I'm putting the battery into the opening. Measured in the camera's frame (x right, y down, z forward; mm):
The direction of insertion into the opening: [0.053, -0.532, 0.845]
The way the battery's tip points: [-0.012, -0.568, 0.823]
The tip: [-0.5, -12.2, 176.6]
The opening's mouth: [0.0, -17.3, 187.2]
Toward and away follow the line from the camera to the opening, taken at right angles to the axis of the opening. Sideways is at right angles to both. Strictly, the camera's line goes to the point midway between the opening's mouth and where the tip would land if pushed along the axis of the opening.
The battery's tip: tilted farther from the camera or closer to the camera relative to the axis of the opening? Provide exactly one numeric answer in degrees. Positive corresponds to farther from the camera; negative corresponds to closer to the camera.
-2
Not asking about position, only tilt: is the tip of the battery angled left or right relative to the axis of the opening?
left
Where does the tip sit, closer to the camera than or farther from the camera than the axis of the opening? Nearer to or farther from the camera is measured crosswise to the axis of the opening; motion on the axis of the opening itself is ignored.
closer
